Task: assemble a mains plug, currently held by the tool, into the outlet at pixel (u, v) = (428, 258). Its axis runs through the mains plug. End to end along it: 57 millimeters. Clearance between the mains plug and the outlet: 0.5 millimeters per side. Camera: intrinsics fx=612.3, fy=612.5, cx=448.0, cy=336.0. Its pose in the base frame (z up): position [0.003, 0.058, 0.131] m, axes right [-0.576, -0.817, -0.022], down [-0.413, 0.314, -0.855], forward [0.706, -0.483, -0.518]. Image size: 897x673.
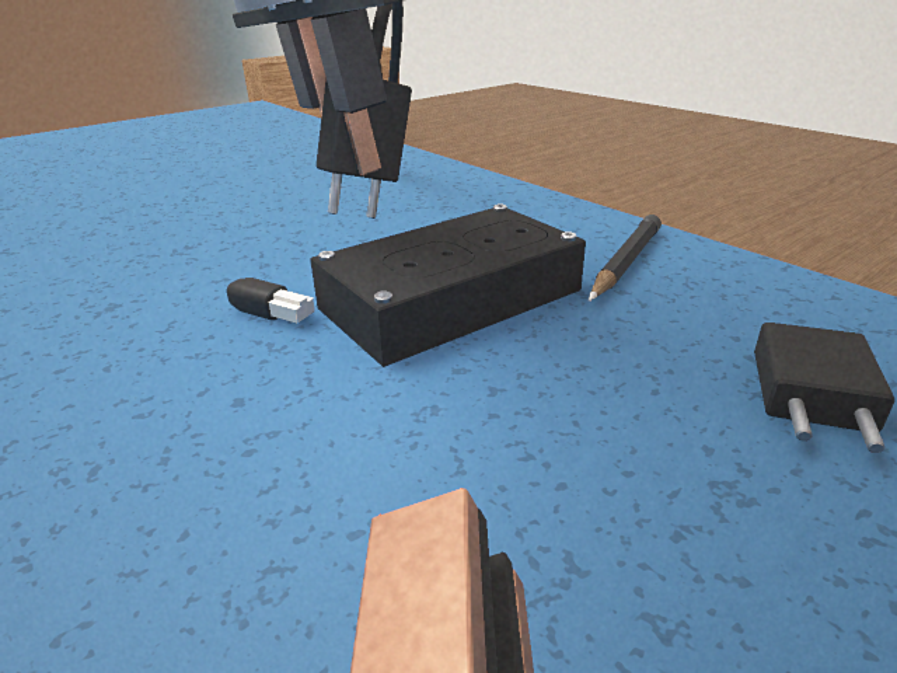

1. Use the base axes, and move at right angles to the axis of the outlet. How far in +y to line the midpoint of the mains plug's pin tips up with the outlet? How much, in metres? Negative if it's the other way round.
-0.0162
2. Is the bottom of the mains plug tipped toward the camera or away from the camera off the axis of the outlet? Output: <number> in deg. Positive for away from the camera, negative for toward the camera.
-14
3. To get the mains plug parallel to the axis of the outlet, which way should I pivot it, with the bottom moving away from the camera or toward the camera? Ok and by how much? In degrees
Away, 14 degrees
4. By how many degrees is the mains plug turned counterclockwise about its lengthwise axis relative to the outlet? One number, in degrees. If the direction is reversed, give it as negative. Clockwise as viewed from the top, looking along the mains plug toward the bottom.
0
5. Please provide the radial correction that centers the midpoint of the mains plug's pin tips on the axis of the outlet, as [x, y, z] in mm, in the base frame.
[-35.7, -16.2, 0.0]
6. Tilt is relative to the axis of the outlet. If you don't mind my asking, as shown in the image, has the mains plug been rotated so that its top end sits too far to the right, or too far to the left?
Its top end sits 13° too far to the right.
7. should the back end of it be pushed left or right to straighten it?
left
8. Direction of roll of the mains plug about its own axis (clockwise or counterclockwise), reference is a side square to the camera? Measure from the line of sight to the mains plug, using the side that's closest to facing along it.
Counterclockwise
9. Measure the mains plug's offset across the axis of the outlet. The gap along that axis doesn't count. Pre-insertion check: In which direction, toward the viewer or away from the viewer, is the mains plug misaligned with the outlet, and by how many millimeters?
Away from the viewer, 23.5 mm
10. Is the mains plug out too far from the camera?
Yes
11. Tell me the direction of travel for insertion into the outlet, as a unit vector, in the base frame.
[0.00, 0.00, -1.00]
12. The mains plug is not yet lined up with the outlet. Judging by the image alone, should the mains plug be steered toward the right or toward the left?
Toward the right
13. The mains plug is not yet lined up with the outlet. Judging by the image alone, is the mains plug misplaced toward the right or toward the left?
Toward the left
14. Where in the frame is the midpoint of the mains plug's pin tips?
(352, 215)
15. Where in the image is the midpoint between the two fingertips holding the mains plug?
(358, 169)
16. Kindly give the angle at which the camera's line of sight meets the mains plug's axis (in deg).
84 degrees
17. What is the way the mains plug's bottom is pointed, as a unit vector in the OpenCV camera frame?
[-0.18, 0.95, 0.27]
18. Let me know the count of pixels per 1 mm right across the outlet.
2.4
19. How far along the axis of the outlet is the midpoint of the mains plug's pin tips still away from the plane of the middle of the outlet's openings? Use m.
0.0124 m
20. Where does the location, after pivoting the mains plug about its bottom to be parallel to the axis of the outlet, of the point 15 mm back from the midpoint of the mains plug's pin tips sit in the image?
(348, 182)
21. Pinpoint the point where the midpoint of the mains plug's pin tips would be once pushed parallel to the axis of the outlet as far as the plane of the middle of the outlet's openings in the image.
(354, 242)
